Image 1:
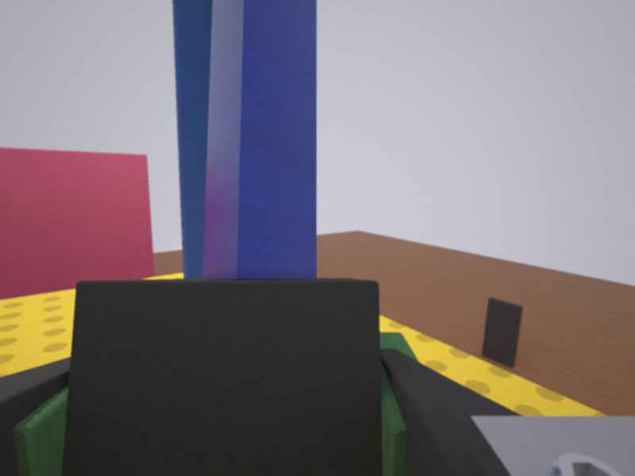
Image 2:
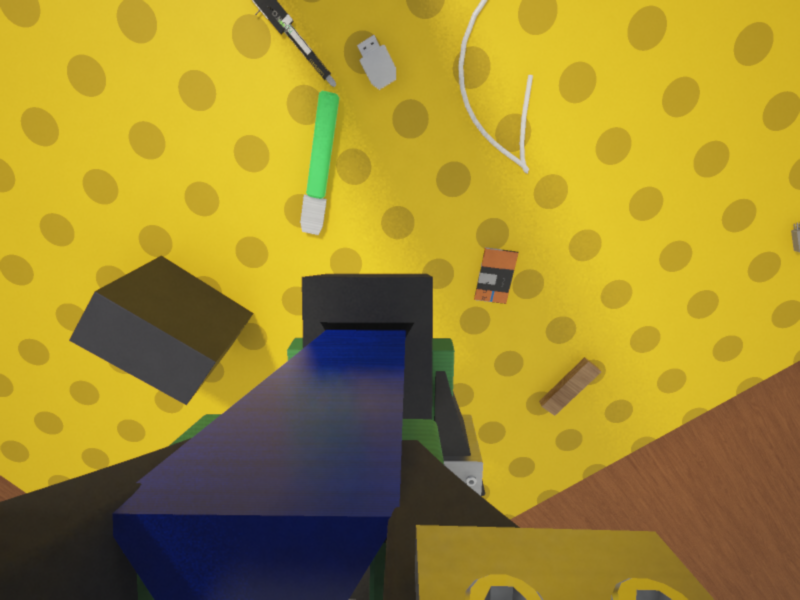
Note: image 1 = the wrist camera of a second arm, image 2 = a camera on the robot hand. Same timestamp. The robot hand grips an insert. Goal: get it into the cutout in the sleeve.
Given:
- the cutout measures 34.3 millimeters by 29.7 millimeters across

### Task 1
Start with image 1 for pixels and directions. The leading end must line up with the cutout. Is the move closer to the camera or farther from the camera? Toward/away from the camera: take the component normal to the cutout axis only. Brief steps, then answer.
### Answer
Image 1: leading end at (253,278), cutout at (256,279)
Image 2: leading end at (365,353), cutout at (367,349)
Let g be the gap along the axis, d the offset away from image 1's camera, and s the offset to the right in image 1
s ≈ -0.8 mm
In image 1 it looks 0.2 mm out along the axis: 1.0 g + 0.01 d = 0.2
In image 2 it looks 1.4 mm out along the axis: 0.22 g - 0.8 d - 0.56 s = 1.4
Solving: g = 0.2 mm, d = -1.1 mm
Final answer: farther
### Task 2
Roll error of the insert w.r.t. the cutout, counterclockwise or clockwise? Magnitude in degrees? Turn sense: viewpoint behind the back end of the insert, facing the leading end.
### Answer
0°
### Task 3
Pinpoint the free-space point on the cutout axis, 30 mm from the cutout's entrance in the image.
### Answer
(259,154)
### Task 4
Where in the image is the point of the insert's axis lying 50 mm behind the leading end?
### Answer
(257,73)
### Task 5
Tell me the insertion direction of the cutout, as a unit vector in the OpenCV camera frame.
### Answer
[0.00, 0.99, -0.11]
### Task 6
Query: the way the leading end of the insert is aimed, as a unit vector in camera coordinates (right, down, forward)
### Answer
[0.00, 0.99, -0.11]
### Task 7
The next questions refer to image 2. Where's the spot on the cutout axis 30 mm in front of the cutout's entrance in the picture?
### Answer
(358,369)
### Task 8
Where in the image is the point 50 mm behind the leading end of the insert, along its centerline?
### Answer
(346,393)
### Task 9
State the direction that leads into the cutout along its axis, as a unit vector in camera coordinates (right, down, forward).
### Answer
[0.02, -0.08, 1.00]
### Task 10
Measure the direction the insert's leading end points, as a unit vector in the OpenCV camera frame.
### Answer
[0.02, -0.08, 1.00]
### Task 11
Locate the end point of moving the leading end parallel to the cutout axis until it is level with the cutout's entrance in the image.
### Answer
(365,352)
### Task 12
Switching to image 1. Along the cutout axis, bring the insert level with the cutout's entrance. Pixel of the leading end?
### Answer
(253,279)
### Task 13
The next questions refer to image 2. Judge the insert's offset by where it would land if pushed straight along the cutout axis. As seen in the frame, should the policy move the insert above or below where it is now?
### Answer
Above
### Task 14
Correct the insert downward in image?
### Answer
No
